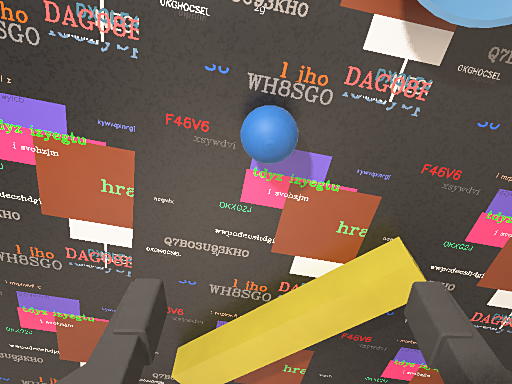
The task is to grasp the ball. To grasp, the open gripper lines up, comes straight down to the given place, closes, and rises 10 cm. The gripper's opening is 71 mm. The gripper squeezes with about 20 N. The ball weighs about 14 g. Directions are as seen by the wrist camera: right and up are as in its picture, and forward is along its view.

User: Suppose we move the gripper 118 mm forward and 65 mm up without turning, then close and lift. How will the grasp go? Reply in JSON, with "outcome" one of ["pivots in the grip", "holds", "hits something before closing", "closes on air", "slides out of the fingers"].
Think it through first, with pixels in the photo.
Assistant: Open fingertips: [213, 137] and [326, 138]
Their height above the table: 14 mm
Way in: clear.
The fingers overlap it by 21 mm from their tips.
Width at the pads: 35 mm
Once gripped, the pads press on it head-on.
Weight: about 14 g
Center of mass: [269, 135], 3 mm horizontally from the middle of where it's gripped
The pads can hold that.
Answer: {"outcome": "holds"}
